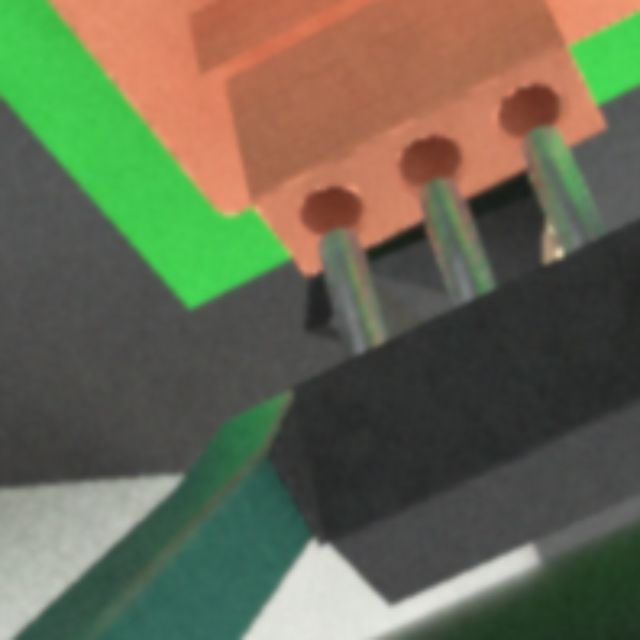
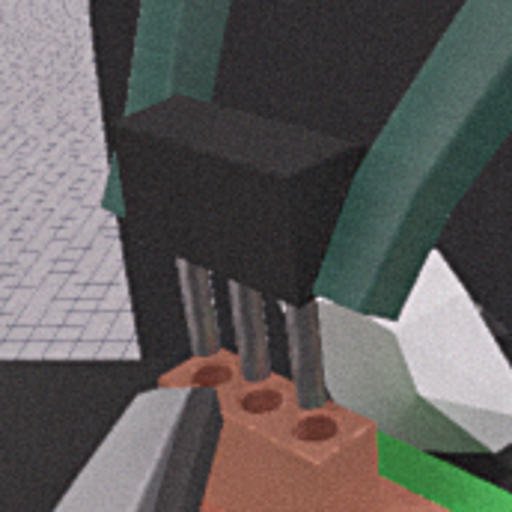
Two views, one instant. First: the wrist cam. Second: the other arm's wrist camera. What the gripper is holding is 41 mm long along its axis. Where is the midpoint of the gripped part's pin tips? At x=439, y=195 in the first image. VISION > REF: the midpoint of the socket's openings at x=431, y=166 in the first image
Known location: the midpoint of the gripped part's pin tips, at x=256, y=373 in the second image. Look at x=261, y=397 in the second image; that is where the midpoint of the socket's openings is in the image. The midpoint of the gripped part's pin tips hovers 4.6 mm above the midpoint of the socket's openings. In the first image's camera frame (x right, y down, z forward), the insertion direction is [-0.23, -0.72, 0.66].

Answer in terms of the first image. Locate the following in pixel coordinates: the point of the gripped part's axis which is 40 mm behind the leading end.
x=541, y=486
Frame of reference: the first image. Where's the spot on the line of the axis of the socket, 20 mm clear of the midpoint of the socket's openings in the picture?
x=474, y=291
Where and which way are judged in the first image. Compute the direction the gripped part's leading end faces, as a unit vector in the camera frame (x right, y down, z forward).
[-0.24, -0.73, 0.64]
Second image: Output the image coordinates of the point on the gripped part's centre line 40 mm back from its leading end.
x=227, y=136
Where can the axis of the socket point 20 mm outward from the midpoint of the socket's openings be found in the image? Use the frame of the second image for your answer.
x=249, y=288
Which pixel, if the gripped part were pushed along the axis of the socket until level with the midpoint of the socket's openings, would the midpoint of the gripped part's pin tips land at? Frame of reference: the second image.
x=259, y=397
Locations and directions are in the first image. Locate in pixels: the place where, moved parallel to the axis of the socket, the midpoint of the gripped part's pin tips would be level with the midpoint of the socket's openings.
x=430, y=168
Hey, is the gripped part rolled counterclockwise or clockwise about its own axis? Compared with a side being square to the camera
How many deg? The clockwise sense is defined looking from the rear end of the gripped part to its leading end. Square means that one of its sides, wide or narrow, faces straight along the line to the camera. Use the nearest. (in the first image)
counterclockwise, 10°
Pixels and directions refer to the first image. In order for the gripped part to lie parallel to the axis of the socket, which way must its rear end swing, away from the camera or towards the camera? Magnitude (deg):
towards, 1°
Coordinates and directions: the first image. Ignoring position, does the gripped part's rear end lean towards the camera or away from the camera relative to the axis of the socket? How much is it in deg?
away, 1°
